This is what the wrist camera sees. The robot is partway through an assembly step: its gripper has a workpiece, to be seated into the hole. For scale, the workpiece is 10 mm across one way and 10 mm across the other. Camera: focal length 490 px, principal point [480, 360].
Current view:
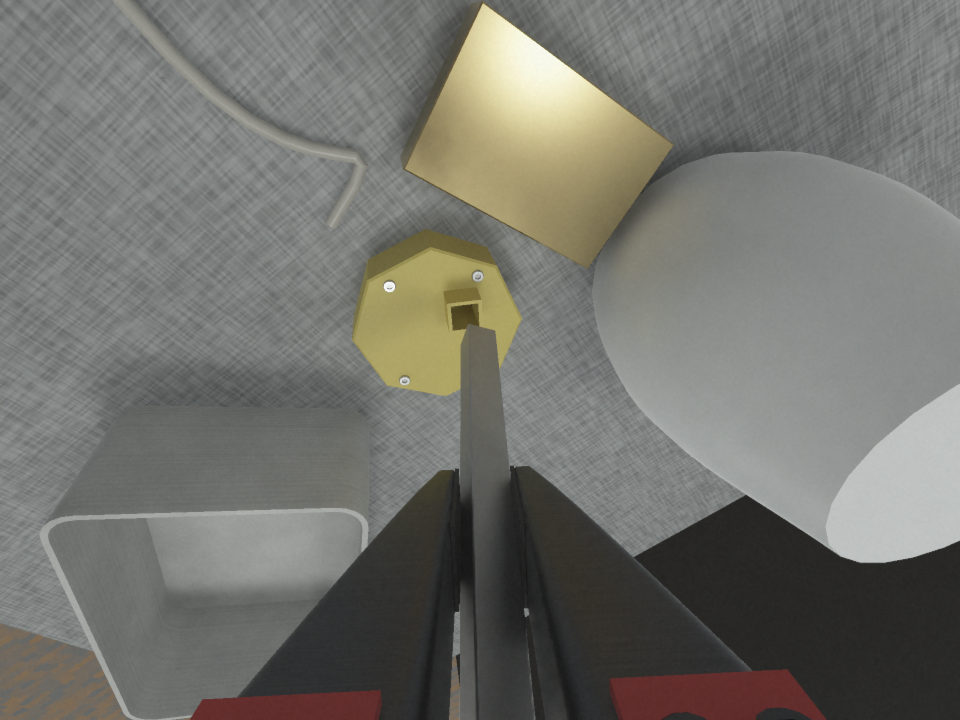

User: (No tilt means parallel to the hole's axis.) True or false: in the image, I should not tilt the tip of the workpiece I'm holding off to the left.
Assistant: False
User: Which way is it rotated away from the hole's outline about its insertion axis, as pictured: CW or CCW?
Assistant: CW
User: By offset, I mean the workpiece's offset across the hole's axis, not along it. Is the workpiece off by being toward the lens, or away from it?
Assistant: Toward the lens, 8 mm.
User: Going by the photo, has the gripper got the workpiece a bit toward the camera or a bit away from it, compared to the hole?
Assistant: A bit toward the camera, 8 mm.
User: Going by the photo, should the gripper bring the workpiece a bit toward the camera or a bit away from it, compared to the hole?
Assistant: A bit away from the camera, 8 mm.
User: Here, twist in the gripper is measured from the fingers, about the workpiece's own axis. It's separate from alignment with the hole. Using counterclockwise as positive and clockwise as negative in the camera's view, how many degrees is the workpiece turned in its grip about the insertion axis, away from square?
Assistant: -20°
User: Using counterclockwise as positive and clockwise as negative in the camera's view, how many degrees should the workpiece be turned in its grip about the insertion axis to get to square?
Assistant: +20°
